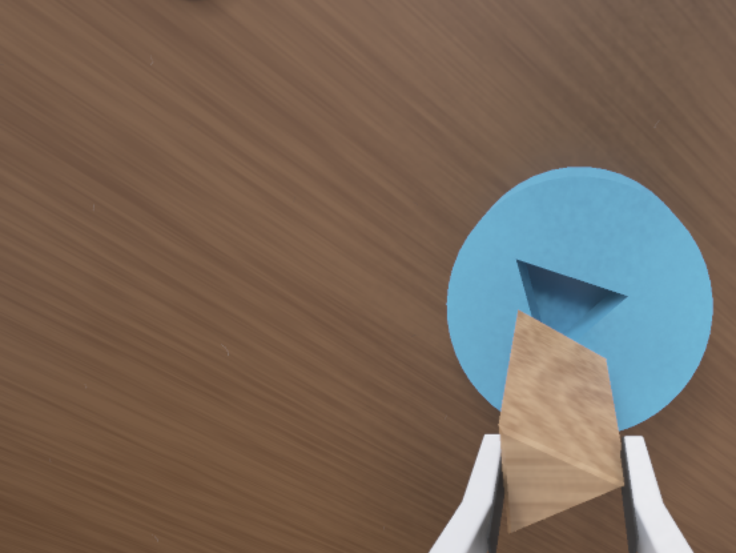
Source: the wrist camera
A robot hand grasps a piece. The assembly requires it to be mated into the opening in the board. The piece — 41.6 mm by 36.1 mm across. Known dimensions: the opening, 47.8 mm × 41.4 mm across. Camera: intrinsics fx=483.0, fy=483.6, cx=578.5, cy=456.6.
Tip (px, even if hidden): (549, 356)
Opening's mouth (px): (563, 310)
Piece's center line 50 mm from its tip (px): (547, 422)
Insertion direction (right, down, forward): [0.00, -0.59, 0.81]
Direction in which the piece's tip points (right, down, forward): [-0.04, -0.61, 0.79]
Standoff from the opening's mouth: 11 mm
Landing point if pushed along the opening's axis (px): (550, 346)
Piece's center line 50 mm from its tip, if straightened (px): (542, 418)

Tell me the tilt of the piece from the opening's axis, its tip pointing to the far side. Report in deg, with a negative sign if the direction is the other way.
-2

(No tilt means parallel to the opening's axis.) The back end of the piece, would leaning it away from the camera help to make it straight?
No

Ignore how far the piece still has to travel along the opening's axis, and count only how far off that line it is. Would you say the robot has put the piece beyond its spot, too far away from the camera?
Yes

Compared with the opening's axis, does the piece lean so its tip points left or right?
Left

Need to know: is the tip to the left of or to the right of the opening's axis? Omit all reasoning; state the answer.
Left

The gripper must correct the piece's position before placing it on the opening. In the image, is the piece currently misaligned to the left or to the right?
To the left

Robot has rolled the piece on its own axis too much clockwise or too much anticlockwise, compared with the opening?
clockwise

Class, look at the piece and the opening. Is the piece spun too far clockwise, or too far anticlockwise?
clockwise
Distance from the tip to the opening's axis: 18 mm
